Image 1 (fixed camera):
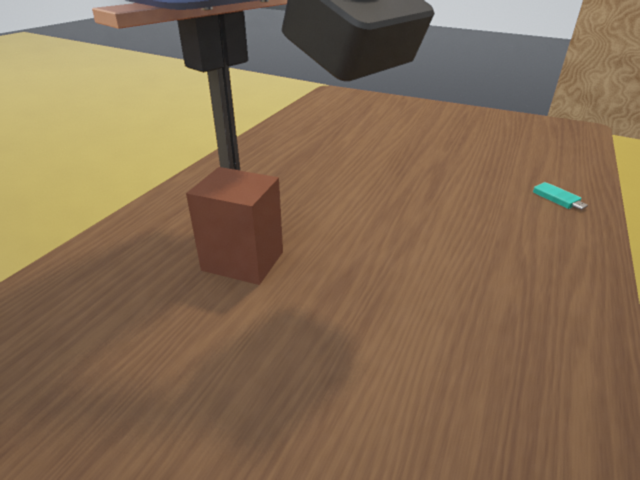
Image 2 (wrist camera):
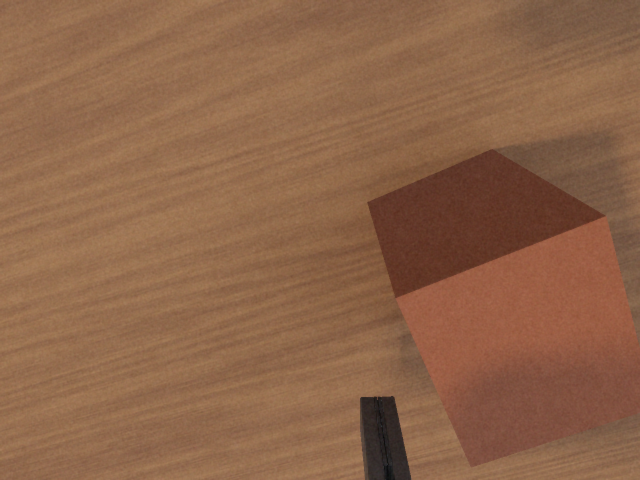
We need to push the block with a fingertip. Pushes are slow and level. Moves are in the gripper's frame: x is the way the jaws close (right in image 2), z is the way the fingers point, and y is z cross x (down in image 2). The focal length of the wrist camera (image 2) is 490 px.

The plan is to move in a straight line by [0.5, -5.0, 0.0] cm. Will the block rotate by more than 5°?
Yes.
